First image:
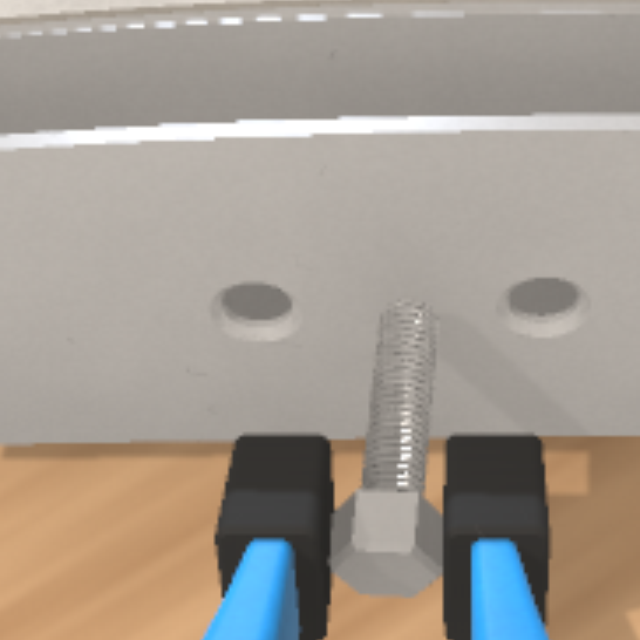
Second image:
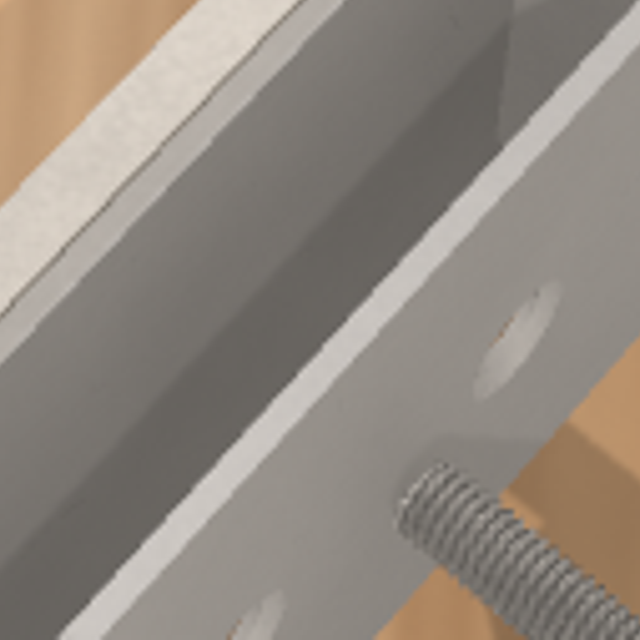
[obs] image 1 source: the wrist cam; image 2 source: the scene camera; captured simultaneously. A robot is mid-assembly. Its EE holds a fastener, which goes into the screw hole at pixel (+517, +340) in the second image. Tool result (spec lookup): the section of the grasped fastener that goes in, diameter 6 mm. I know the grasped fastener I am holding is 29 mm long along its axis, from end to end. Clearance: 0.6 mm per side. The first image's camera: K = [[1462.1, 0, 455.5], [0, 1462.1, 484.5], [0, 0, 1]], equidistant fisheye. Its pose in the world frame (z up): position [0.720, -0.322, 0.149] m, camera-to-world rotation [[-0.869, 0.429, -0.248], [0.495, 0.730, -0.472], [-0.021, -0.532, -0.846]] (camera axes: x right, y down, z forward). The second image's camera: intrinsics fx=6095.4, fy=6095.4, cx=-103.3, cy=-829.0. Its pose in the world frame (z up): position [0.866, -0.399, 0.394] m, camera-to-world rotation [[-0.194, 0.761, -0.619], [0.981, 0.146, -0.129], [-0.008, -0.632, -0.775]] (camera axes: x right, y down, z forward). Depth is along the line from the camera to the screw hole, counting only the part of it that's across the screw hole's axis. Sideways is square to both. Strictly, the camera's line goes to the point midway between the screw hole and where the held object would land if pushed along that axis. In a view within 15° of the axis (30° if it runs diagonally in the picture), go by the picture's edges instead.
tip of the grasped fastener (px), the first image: (409, 318)
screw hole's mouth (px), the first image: (543, 308)
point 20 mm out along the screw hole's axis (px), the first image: (551, 475)
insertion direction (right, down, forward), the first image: [0.00, -0.85, 0.53]
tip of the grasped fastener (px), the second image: (420, 492)
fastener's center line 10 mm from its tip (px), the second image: (539, 592)
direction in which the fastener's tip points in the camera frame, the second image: [-0.72, -0.54, 0.44]
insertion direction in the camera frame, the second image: [-0.76, -0.50, 0.42]
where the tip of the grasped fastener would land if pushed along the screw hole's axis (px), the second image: (392, 471)
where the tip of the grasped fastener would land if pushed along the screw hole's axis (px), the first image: (409, 300)

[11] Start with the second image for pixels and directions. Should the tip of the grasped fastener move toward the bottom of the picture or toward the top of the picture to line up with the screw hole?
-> up

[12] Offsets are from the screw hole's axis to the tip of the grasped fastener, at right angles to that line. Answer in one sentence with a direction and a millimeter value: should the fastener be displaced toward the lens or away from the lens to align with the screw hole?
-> It should be displaced 7.0 mm away from the lens.

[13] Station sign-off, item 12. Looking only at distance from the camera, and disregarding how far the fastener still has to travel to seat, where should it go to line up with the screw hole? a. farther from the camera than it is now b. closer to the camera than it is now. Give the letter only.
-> a

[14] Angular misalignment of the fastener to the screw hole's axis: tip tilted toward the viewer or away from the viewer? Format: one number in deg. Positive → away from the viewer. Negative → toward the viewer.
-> 1.3

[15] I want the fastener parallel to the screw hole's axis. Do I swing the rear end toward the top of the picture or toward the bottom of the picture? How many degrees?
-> up, 3.1°

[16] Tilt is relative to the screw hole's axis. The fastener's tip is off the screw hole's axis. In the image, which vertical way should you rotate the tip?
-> Down
